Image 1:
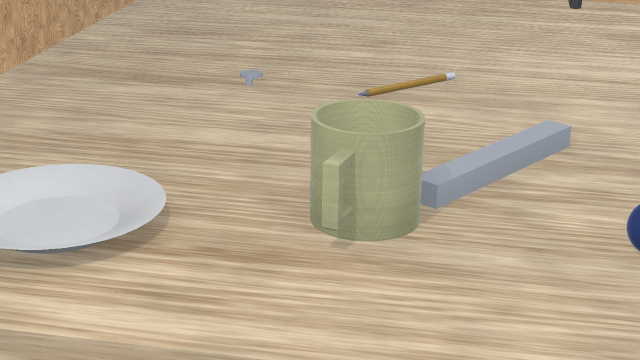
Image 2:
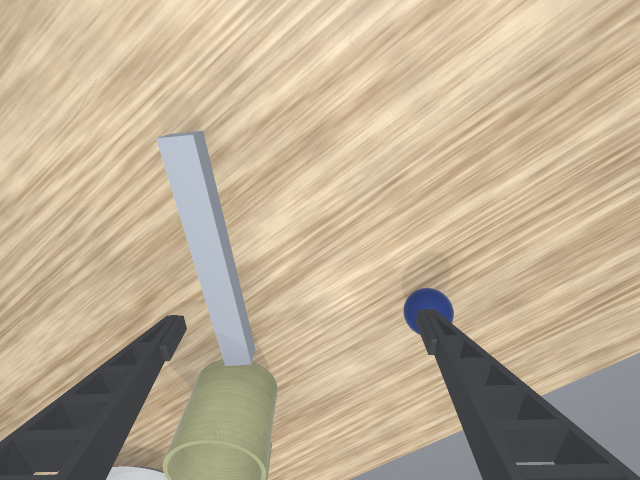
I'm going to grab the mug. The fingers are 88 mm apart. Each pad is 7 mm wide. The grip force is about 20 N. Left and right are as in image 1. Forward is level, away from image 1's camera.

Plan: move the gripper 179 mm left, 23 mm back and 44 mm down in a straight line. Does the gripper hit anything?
No
